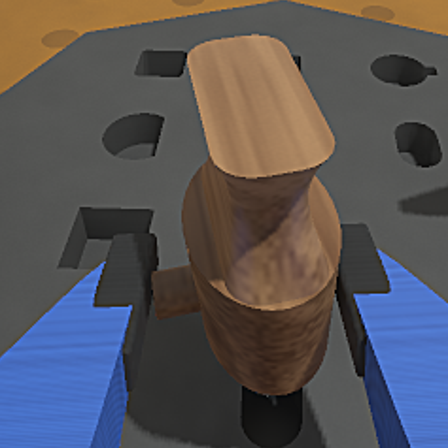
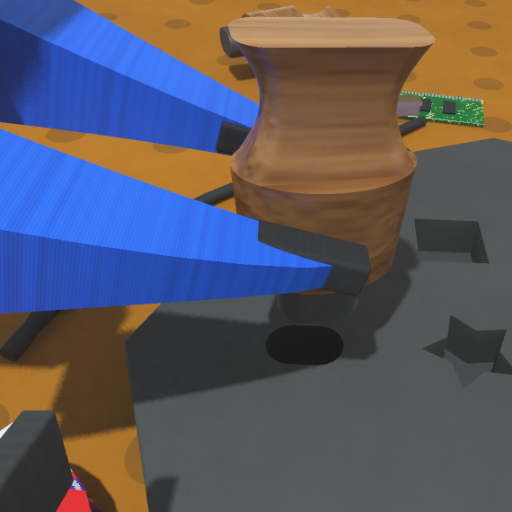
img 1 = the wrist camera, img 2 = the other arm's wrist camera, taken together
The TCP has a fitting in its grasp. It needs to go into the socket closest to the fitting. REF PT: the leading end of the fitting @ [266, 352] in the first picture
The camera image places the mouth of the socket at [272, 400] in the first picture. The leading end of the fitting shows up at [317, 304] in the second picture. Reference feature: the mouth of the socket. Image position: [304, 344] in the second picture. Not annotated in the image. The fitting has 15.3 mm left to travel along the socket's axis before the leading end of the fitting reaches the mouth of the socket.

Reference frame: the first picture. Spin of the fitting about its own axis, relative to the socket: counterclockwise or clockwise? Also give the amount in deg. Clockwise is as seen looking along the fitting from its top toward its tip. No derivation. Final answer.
counterclockwise, 14.9°
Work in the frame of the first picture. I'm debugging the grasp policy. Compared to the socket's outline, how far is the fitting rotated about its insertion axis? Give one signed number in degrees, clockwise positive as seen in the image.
-14.9°
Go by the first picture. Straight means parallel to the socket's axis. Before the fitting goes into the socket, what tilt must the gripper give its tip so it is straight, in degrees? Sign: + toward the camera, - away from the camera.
-1.8°
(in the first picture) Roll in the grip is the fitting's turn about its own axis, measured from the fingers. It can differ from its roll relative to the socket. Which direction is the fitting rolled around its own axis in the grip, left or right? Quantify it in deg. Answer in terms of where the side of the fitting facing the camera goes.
right, 9.7°
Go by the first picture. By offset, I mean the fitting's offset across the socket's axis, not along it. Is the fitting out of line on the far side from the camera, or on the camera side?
On the far side from the camera, 3.6 mm.
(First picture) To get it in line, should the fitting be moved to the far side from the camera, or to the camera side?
To the camera side, 3.6 mm.
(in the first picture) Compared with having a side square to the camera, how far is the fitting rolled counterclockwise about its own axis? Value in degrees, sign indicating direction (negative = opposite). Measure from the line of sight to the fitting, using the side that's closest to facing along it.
10.5
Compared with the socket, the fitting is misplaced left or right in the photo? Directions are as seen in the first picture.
Left
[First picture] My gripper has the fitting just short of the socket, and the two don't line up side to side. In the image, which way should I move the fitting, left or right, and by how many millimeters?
Right, 1.7 mm
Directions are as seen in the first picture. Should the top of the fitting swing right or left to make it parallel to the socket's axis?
right
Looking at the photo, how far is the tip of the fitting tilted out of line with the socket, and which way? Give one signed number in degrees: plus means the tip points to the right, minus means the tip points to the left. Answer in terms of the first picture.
2.5°
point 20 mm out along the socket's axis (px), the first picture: [273, 355]
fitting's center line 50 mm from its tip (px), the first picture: [258, 198]
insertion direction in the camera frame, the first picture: [-0.02, 0.80, 0.60]
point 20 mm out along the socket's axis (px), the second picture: [304, 295]
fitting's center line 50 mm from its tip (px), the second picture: [327, 140]
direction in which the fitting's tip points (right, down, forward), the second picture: [-0.08, 0.78, 0.62]
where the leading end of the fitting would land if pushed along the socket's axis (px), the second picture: [317, 340]
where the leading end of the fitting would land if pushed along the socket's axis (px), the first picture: [265, 386]
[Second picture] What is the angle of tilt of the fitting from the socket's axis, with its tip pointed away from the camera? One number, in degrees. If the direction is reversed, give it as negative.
-2.4
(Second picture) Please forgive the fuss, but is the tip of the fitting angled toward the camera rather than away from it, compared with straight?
Yes
